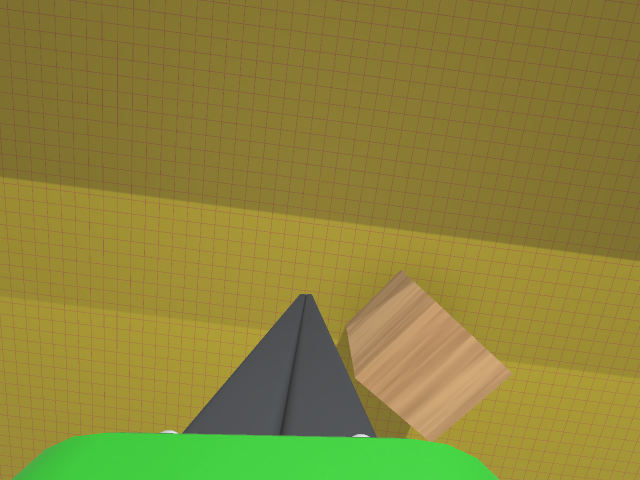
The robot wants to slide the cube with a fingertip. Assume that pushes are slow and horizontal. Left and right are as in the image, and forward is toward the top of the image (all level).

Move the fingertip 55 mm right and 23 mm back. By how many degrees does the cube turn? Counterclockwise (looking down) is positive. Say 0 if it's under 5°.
0
